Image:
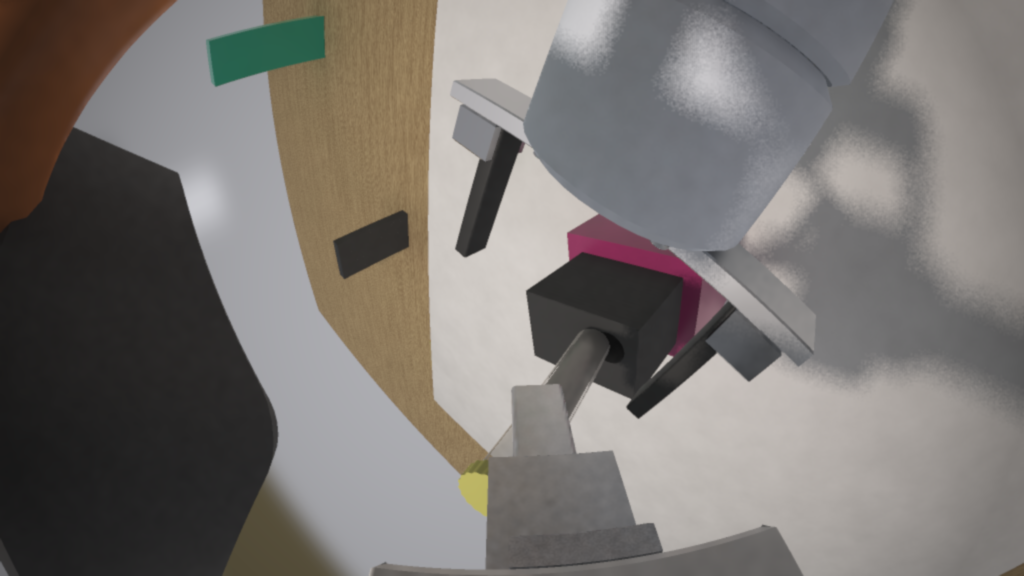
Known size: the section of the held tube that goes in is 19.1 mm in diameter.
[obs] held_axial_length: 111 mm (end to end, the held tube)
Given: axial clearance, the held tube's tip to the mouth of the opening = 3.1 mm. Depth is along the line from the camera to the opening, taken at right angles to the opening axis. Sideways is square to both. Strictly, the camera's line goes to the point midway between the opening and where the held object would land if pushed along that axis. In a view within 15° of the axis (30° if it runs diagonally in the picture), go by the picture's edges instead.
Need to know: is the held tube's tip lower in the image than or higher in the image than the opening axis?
higher
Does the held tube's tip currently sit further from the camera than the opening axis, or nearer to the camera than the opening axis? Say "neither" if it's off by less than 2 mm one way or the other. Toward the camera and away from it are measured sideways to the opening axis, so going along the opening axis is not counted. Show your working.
Leading end at [592, 344], opening at [608, 347]
Gap along the axis ≈ 3.1 mm
Pushed straight in, it lands at [595, 341]
Its miss has a component of 3.8 px further from the camera
Scale that way ≈ 1.23 px/mm
Offset = 3.8 / 1.23 = 3.1 mm
=> further
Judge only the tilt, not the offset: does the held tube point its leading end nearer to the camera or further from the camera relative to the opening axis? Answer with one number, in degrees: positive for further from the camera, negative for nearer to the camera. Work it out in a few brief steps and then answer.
If it were straight, the held tube would be seen about 50° from end-on
It's seen about 32° from end-on
Its rear end leans 50 - 32 = 18° nearer to the camera, so its leading end points further from the camera
=> +18
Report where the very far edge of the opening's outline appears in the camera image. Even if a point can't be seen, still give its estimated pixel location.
[599, 356]
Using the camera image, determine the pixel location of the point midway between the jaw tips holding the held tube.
[535, 431]
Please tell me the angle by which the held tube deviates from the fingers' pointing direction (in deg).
28 deg
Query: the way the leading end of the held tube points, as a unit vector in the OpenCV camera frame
[0.45, -0.33, 0.83]
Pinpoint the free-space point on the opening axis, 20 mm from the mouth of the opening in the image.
[587, 369]
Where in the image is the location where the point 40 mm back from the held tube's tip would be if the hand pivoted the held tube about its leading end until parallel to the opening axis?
[545, 388]
